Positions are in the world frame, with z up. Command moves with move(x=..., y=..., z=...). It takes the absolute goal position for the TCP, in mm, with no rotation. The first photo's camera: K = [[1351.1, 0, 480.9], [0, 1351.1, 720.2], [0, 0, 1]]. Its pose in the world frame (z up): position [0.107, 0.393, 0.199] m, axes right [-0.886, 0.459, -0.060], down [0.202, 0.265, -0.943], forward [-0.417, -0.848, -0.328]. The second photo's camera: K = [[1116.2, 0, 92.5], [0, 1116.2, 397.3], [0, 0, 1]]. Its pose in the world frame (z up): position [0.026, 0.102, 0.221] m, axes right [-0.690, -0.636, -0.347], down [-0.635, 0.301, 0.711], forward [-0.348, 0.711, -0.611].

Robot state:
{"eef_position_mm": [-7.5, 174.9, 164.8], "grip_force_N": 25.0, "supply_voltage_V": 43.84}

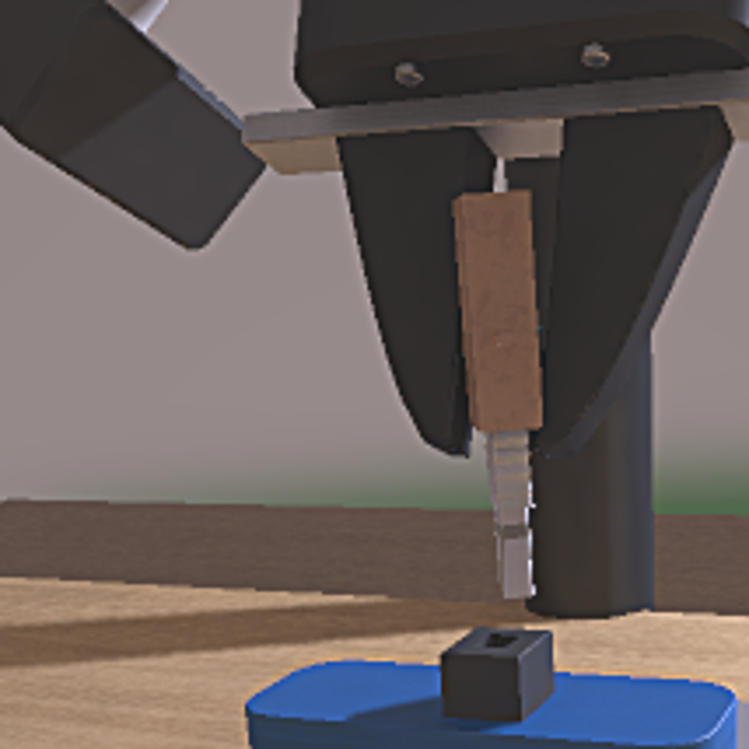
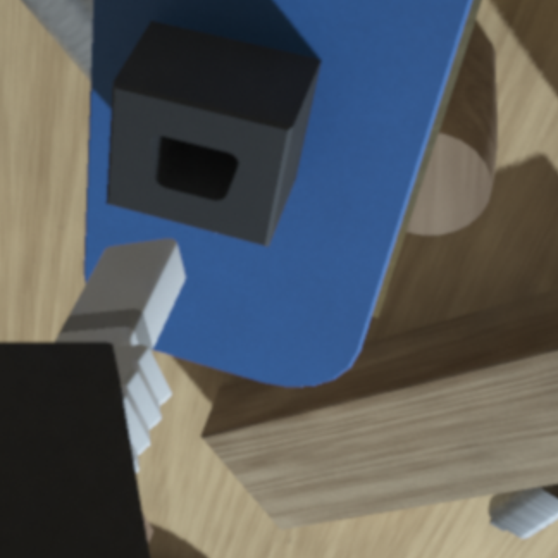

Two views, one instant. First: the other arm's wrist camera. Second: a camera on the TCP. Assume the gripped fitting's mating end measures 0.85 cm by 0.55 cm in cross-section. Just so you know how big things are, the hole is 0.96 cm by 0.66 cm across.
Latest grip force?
25.0 N

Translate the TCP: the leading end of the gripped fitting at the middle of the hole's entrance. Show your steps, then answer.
Now at [-7.5, 174.9, 164.8]
Move by [2.4, -4.6, -9.9]
x: -7.5 + 2.4 = -5.1
y: 174.9 - 4.6 = 170.3
z: 164.8 - 9.9 = 154.9
Answer: move(x=-5.1, y=170.3, z=154.9)

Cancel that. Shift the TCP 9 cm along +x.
move(x=82.5, y=174.9, z=164.8)
